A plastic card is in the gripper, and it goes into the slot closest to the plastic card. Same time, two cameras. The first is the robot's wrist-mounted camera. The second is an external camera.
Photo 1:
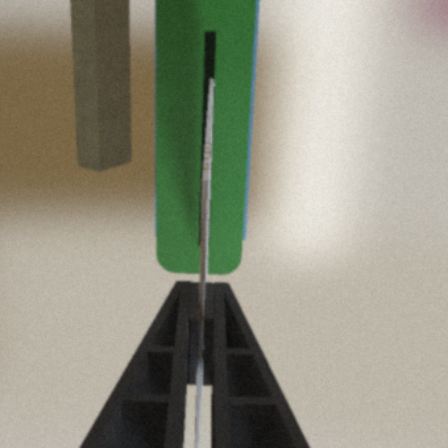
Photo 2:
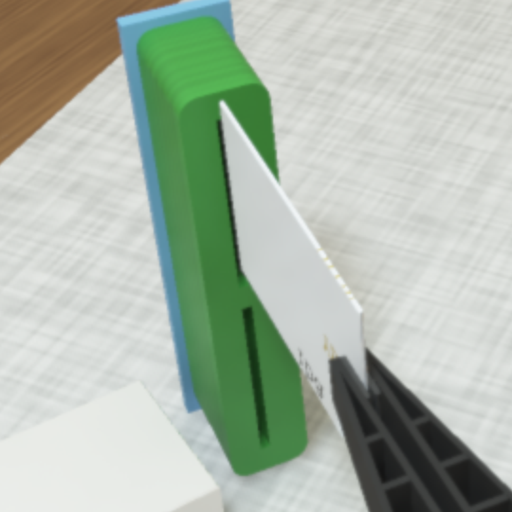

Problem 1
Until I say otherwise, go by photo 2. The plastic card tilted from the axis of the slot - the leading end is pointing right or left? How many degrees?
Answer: 0°

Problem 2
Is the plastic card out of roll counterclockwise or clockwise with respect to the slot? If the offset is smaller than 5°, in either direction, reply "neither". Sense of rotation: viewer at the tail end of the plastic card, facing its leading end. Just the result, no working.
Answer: neither

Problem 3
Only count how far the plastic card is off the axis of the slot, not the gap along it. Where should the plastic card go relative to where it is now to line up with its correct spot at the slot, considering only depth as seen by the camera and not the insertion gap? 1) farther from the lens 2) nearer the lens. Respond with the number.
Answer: 1

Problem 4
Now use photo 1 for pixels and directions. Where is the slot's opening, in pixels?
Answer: (206, 145)

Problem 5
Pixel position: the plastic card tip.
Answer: (208, 186)

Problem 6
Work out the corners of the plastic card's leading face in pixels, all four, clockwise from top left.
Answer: (210, 84), (213, 84), (207, 276), (203, 276)

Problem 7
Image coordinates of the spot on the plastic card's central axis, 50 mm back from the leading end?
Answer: (204, 259)

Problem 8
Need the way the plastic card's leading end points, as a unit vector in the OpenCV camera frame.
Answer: [-0.03, -0.47, 0.88]

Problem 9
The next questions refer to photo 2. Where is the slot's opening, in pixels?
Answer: (233, 206)

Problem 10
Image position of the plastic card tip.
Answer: (232, 188)

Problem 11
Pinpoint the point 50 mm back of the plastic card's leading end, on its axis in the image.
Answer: (305, 304)

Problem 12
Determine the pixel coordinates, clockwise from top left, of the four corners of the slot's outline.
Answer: (216, 120), (227, 117), (249, 285), (239, 288)

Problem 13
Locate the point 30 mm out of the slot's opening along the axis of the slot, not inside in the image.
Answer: (274, 273)

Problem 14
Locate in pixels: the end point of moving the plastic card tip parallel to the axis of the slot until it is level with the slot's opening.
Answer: (226, 178)

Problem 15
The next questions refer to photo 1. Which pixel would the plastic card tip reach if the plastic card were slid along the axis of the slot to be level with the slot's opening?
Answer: (208, 181)

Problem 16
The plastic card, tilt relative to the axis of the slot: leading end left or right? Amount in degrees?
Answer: 0°

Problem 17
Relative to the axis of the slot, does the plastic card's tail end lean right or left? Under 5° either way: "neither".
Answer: neither
